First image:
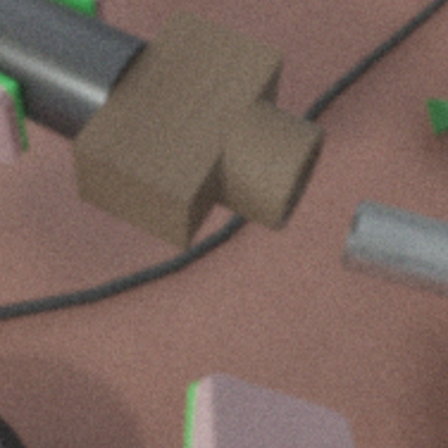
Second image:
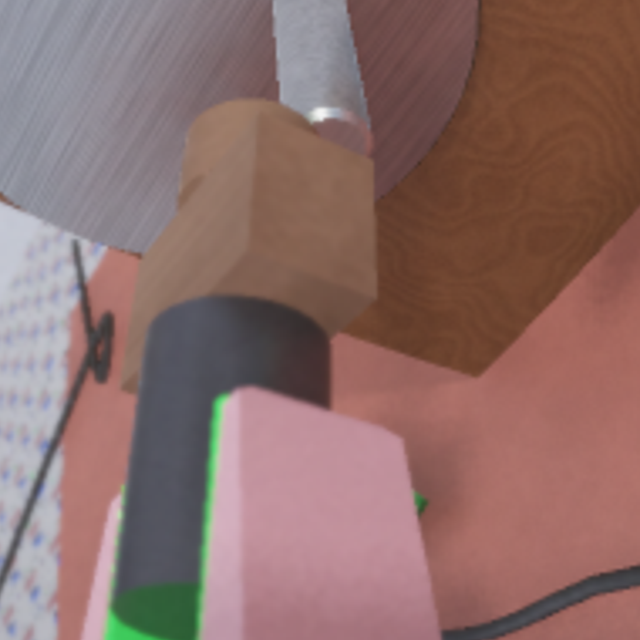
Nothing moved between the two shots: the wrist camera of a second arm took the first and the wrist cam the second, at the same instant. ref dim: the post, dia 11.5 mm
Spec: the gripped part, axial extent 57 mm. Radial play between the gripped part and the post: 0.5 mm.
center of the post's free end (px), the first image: (348, 232)
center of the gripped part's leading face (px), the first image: (303, 181)
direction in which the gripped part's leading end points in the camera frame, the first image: [0.89, 0.39, -0.21]
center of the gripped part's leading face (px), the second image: (254, 147)
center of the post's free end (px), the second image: (329, 148)
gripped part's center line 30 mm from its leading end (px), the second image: (237, 361)
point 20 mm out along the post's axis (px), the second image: (343, 253)
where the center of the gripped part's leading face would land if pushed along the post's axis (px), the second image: (252, 105)
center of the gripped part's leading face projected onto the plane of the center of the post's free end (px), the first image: (361, 198)

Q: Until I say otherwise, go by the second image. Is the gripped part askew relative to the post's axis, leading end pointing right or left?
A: right

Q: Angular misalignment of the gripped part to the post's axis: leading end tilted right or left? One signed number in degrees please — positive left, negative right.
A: -6

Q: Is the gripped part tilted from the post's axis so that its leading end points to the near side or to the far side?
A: near side

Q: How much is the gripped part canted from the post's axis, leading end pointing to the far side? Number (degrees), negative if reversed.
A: -8

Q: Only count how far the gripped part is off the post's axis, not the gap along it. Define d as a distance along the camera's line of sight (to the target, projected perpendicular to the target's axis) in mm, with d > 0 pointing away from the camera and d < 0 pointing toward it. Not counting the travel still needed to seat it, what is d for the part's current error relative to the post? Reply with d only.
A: -7.8
